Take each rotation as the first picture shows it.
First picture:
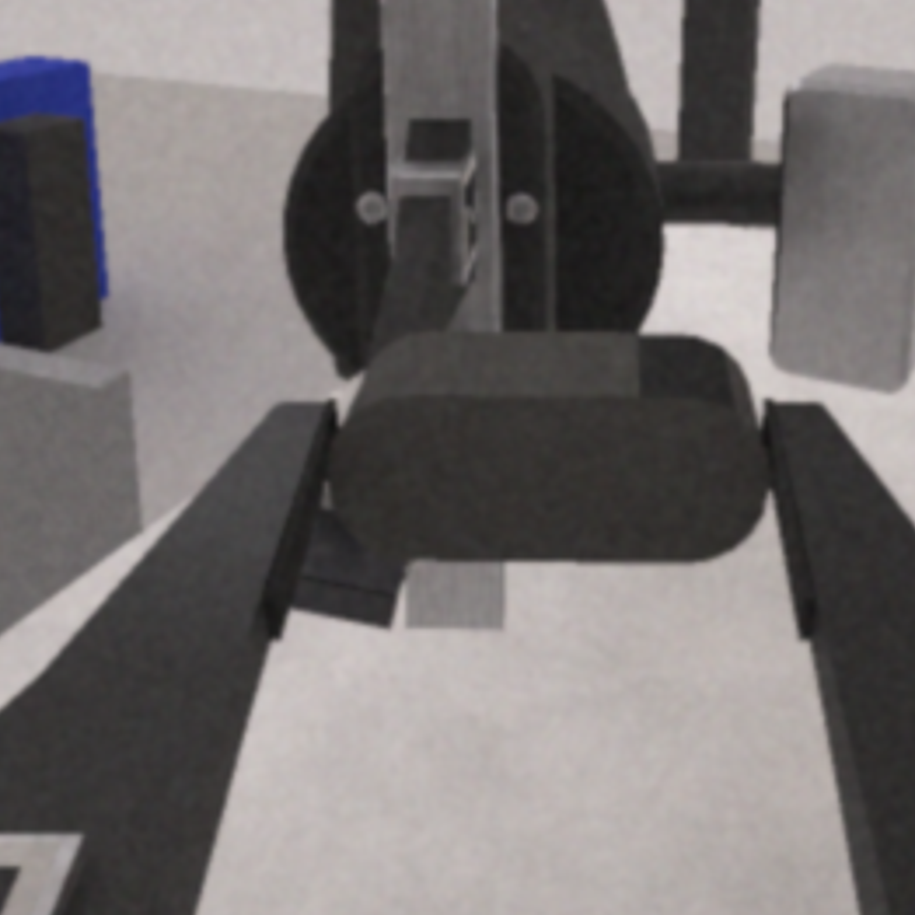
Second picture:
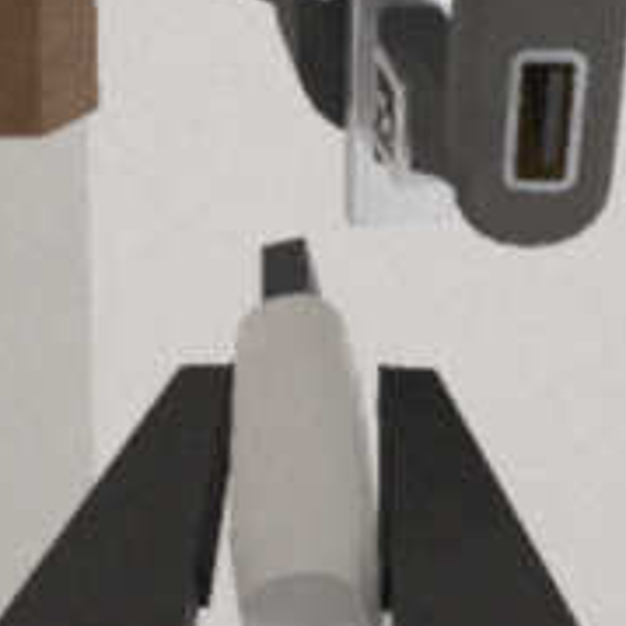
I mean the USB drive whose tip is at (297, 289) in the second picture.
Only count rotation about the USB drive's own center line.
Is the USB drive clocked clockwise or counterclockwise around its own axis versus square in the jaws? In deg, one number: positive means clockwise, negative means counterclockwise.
13.5
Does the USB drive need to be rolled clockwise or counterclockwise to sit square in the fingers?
counterclockwise
